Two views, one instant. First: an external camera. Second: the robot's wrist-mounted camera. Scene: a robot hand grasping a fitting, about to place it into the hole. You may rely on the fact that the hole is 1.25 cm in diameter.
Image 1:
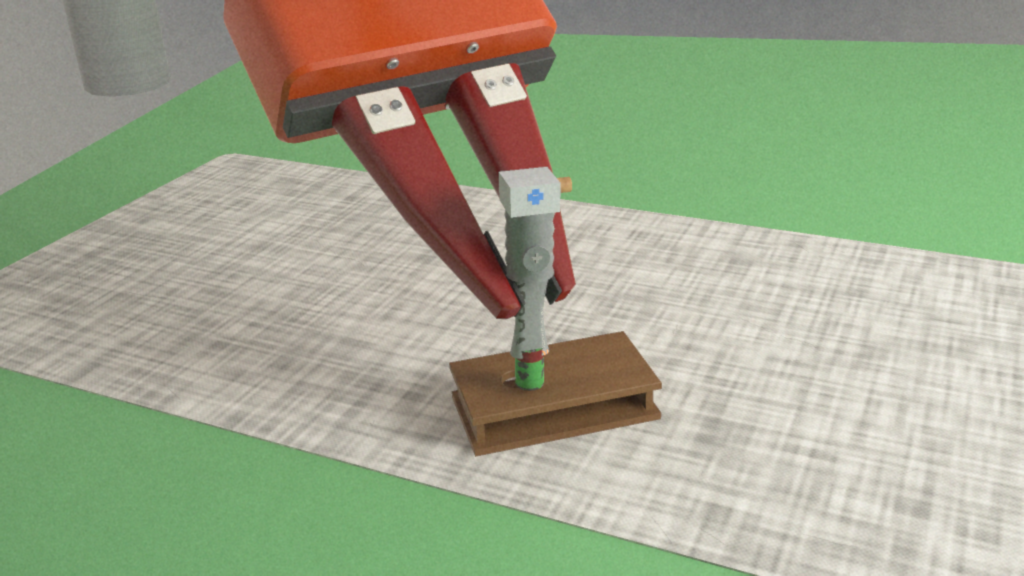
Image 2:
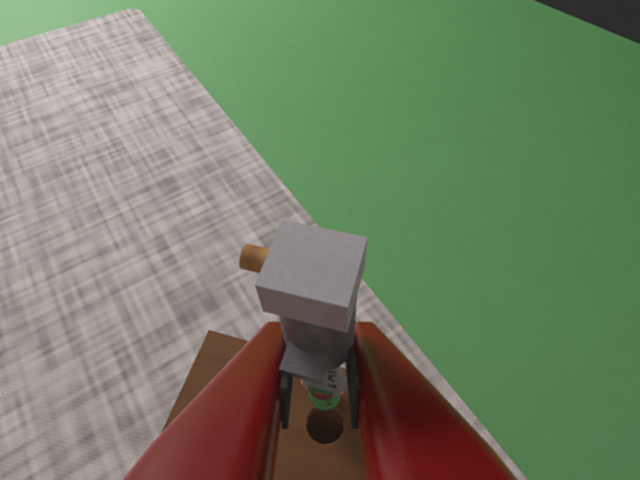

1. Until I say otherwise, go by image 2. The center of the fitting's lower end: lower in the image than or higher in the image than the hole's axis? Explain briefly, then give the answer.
Lower end at [325, 394], hole at [325, 424]
Gap along the axis ≈ 2.7 mm
Pushed straight in, it lands at [324, 396]
Its miss has a component of 27.4 px up in the image
Scale that way ≈ 3.04 px/mm
Offset = 27.4 / 3.04 = 9.0 mm
=> higher
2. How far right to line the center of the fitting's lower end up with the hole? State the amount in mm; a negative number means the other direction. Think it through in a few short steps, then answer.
Lower end at [325, 394], hole at [325, 424]
Gap along the axis ≈ 2.7 mm
Pushed straight in, it lands at [324, 396]
Its miss has a component of 0.2 px left
Scale that way ≈ 2.93 px/mm
Offset = 0.2 / 2.93 = 0.1 mm
=> 0.1
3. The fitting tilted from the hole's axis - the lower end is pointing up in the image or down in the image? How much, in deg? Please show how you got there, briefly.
Lower end at [325, 394]
50 mm back along its center line: [319, 334]
If it were straight, that would be at [326, 336]
The difference has a component of 2.1 px up in the image
At about 3.76 px/mm, that's 2.1 / 3.76 = 0.6 mm
Its back end leans asin(0.6 / 50) = 1° that way, so its lower end points down in the image
=> 1 degree down
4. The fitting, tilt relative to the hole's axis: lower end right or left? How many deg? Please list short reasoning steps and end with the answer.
Lower end at [325, 394]
50 mm back along its center line: [319, 334]
If it were straight, that would be at [326, 336]
The difference has a component of 7.3 px left
At about 3.99 px/mm, that's 7.3 / 3.99 = 1.8 mm
Its back end leans asin(1.8 / 50) = 2° that way, so its lower end points right
=> 2 degrees right
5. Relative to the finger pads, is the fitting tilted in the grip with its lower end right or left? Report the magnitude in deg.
2 degrees right
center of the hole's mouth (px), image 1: [517, 378]
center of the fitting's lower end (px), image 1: [529, 383]
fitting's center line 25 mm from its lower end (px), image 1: [529, 326]
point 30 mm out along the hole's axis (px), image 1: [513, 311]
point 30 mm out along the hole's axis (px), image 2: [326, 398]
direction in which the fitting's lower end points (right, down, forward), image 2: [0.04, 0.58, 0.81]
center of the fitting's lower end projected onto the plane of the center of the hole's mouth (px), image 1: [529, 389]
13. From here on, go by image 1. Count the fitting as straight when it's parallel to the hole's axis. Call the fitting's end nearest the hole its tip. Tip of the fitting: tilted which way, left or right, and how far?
2° to the left
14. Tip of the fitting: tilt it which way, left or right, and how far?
2° to the right
